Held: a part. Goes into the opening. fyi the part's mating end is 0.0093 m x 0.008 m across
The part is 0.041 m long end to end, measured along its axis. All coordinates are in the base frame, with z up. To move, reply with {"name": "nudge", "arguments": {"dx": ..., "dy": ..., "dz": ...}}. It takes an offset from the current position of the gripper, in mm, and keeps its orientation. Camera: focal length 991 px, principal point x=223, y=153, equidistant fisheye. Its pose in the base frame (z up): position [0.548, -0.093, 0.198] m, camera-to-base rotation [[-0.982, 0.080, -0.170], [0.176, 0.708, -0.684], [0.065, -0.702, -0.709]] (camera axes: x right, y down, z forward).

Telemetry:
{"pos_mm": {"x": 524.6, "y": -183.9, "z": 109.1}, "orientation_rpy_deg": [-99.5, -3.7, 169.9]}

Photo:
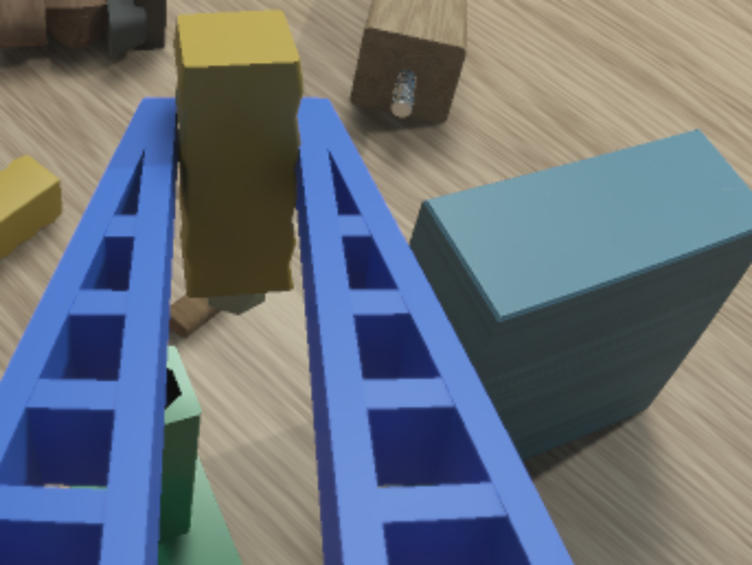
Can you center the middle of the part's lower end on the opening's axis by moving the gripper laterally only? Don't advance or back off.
{"name": "nudge", "arguments": {"dx": 11.9, "dy": 2.0, "dz": 0.0}}
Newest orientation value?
[-99.5, -3.7, 169.9]
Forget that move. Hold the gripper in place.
{"name": "nudge", "arguments": {"dx": 0.0, "dy": 0.0, "dz": 0.0}}
